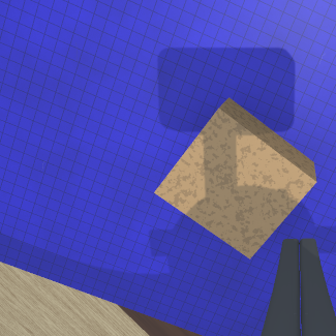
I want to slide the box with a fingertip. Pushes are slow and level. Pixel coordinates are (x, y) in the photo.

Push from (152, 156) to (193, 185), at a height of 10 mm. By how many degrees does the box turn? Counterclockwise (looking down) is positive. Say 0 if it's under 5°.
20
